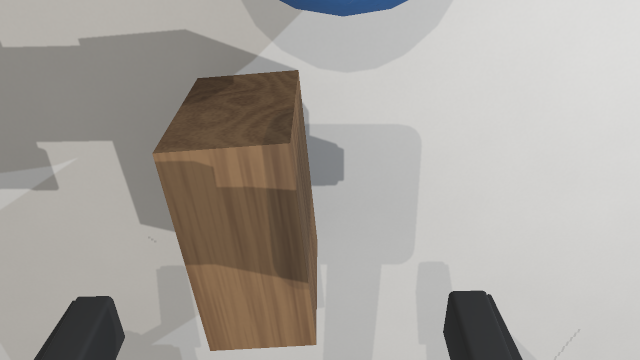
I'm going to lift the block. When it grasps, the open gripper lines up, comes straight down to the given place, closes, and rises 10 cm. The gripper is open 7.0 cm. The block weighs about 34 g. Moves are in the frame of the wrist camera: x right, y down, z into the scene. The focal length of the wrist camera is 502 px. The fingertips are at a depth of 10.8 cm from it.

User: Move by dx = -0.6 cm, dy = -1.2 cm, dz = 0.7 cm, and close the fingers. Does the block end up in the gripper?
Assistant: Yes

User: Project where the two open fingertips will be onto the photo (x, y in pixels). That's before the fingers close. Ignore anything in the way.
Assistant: [108, 256] and [413, 251]

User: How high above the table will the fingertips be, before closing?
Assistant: 3.3 cm

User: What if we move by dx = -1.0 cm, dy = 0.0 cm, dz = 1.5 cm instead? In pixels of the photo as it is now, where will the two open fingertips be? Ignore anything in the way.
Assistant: [105, 300] and [390, 296]

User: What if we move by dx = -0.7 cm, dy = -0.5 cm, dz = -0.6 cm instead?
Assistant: [74, 301] and [418, 296]

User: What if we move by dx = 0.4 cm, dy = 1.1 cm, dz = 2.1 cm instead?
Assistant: [166, 336] and [439, 333]
